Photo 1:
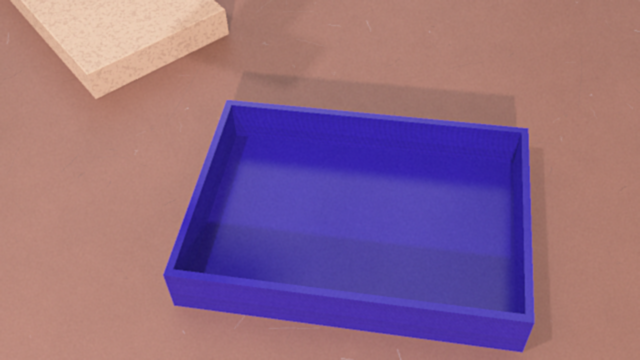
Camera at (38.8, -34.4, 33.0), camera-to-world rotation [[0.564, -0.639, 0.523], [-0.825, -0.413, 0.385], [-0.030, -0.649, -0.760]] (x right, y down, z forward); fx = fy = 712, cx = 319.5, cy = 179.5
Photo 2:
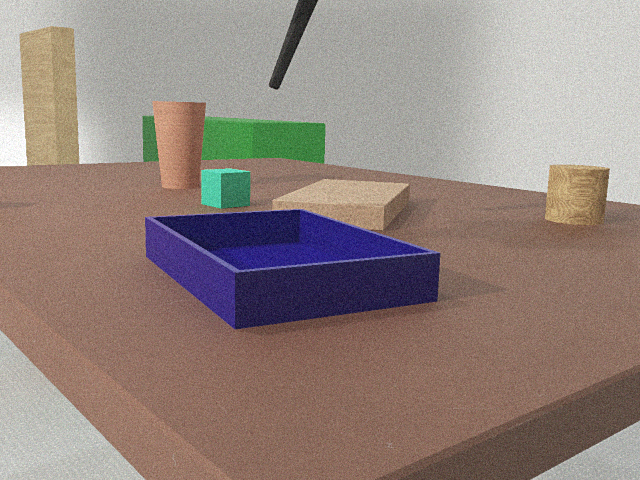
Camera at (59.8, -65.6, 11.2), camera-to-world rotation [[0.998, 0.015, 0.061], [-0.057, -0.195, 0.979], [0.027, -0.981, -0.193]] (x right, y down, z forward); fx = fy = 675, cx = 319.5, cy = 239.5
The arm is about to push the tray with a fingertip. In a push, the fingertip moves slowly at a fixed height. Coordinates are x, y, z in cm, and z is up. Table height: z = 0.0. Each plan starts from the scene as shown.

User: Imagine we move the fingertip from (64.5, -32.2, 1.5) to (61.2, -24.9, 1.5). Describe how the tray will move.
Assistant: It slides along with almost no turn.

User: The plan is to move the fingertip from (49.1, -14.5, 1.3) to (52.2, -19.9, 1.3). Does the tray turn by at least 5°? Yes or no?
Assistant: Yes

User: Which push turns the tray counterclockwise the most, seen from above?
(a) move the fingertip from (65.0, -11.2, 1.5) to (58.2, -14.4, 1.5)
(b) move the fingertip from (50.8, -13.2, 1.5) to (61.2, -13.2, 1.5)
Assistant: (a)

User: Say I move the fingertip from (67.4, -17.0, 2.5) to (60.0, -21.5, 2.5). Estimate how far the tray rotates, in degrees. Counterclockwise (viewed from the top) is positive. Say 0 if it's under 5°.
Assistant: 0

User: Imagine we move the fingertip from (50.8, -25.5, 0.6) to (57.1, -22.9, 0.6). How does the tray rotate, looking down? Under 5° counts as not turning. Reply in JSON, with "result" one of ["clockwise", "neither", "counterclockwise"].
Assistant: {"result": "neither"}

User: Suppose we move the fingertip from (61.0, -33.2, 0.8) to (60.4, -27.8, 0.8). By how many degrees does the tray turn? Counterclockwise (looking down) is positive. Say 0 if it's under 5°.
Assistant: 0

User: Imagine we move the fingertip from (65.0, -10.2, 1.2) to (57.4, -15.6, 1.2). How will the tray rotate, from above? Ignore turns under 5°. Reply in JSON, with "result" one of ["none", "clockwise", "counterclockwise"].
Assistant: {"result": "counterclockwise"}

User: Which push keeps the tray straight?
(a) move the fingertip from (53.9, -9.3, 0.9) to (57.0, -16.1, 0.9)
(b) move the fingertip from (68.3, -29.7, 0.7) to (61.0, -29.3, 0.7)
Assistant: (a)
